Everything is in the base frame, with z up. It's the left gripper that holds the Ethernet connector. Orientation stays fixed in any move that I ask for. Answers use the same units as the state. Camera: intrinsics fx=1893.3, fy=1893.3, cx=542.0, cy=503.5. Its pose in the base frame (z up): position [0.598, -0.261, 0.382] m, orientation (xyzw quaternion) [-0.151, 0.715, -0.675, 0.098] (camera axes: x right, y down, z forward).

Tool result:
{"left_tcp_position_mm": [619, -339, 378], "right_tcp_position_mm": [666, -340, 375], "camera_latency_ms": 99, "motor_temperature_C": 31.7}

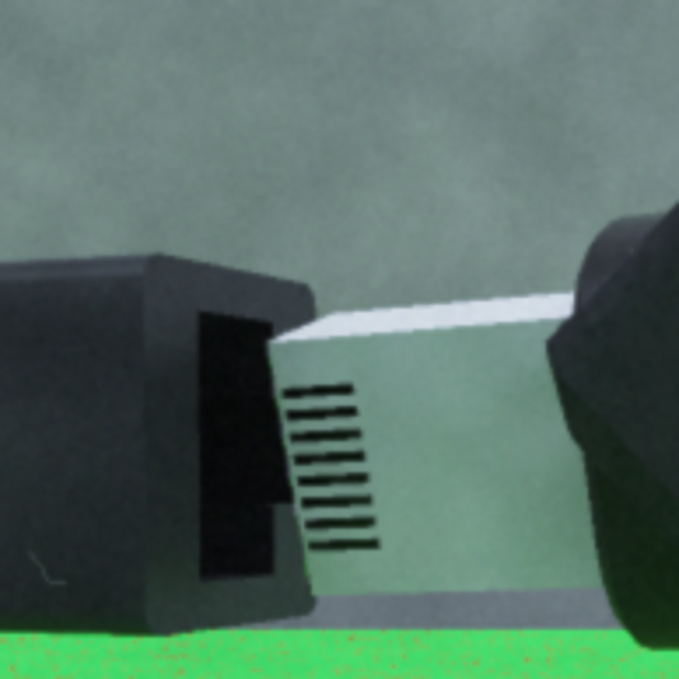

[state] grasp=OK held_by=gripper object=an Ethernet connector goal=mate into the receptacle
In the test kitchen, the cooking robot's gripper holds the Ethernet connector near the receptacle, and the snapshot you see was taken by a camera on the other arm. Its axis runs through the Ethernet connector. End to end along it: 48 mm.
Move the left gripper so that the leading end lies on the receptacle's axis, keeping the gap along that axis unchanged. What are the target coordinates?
[619, -337, 378]

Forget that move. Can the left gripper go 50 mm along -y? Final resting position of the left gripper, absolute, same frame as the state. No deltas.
[619, -389, 378]
